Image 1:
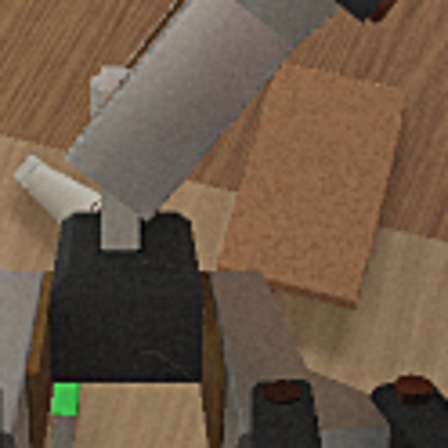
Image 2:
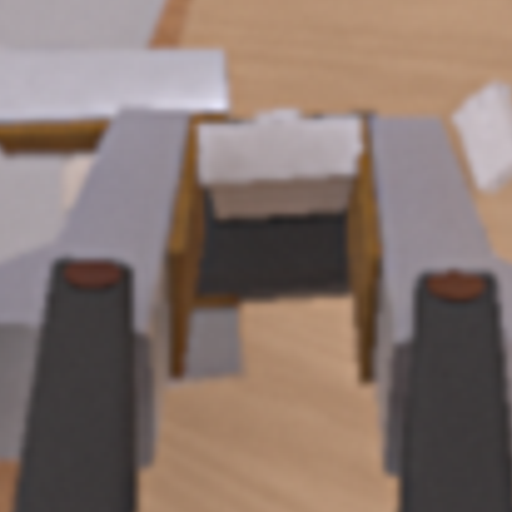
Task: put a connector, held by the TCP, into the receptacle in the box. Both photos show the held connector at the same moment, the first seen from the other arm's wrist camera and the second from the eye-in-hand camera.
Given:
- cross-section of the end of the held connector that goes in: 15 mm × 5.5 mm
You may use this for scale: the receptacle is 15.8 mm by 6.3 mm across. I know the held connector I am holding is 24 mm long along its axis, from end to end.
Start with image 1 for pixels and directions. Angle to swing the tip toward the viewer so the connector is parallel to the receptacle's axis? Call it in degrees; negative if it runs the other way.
0

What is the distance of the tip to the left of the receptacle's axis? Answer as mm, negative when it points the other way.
0.2

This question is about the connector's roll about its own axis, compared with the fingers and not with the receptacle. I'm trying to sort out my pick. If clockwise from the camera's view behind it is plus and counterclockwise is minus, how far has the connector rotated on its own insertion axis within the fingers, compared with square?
-5°

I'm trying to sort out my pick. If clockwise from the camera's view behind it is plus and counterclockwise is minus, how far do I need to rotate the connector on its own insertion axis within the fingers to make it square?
5°

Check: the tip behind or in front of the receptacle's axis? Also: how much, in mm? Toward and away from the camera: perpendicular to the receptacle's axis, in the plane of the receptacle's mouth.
0.0 mm
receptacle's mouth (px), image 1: [121, 233]
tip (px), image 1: [120, 232]
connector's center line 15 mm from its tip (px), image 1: [120, 137]
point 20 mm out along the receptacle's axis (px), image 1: [121, 105]
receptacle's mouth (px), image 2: [279, 194]
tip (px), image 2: [279, 191]
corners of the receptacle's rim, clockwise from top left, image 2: [211, 172], [343, 163], [347, 215], [213, 223]
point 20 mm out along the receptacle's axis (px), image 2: [280, 159]
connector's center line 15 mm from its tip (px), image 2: [279, 166]
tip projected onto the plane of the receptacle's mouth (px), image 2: [279, 192]
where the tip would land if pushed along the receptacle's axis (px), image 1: [120, 233]

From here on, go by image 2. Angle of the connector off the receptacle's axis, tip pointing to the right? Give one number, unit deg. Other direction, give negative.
0
